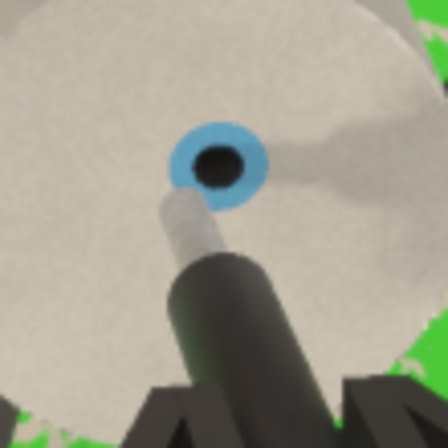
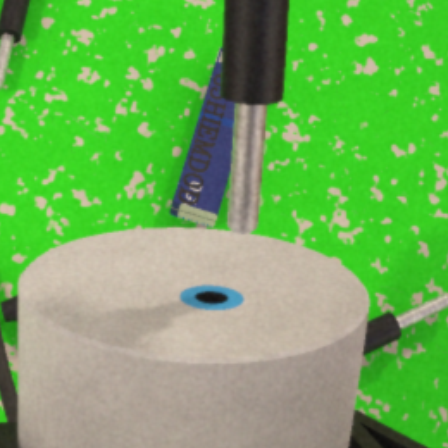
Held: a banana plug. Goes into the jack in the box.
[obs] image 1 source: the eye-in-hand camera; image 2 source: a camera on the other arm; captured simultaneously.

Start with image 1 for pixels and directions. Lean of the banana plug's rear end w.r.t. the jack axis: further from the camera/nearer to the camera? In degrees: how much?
5° nearer
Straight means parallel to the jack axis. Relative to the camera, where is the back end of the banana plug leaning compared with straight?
Toward the camera
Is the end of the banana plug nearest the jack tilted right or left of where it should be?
left
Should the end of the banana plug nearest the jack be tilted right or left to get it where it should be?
right
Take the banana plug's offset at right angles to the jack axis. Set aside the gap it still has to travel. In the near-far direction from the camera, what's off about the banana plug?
It's too near the camera.
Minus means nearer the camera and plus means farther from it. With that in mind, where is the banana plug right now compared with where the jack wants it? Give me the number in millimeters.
-2 mm
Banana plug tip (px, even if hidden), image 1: (182, 207)
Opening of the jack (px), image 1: (218, 166)
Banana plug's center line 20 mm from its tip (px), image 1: (224, 313)
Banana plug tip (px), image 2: (242, 229)
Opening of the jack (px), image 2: (211, 297)
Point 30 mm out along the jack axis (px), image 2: (224, 67)
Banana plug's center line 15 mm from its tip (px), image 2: (250, 118)
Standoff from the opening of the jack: 9 mm
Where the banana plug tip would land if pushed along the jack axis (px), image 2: (237, 293)
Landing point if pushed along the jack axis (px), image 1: (174, 157)
